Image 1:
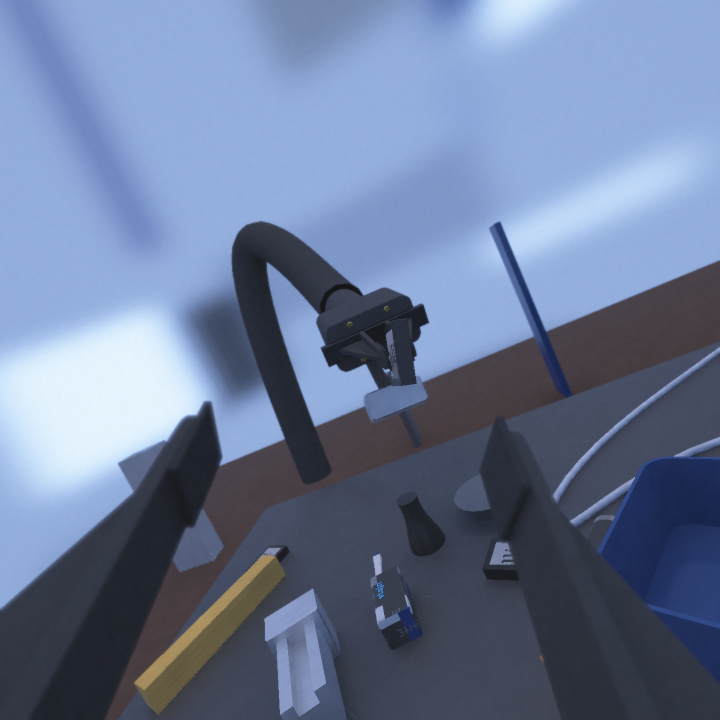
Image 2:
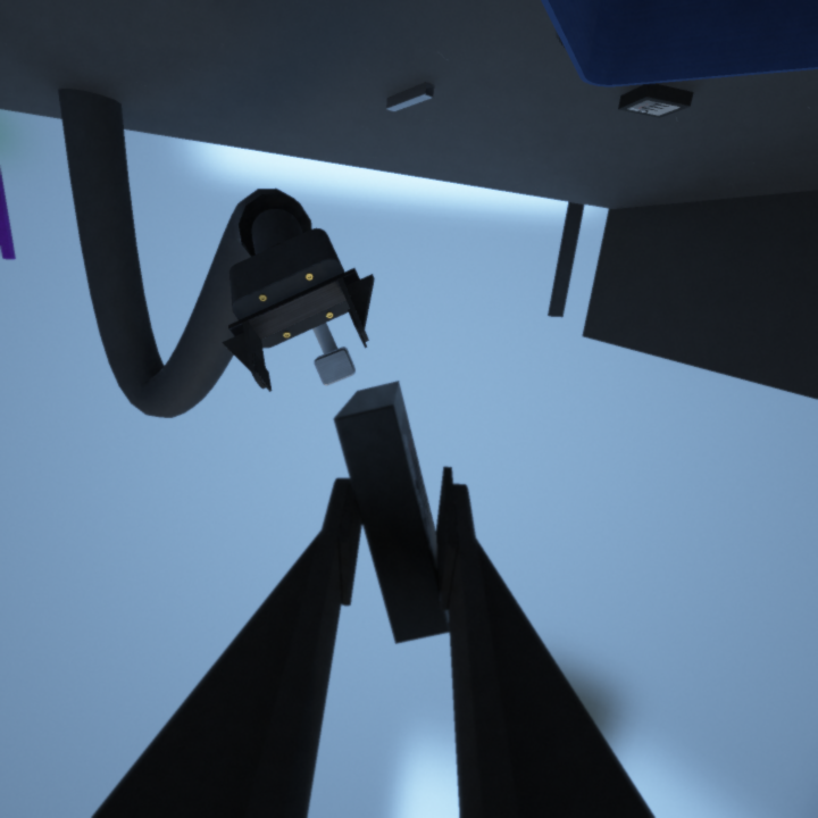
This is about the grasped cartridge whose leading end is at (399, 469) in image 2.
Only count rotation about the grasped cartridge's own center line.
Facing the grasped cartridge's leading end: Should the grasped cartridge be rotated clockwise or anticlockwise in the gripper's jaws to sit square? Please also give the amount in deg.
17 deg anticlockwise
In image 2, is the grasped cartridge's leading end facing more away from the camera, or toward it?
Away
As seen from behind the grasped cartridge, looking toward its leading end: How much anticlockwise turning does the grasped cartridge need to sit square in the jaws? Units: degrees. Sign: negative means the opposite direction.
-17
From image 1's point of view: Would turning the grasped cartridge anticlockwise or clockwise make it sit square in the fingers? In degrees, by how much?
17 deg anticlockwise
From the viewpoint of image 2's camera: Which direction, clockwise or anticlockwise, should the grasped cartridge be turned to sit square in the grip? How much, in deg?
17 deg clockwise
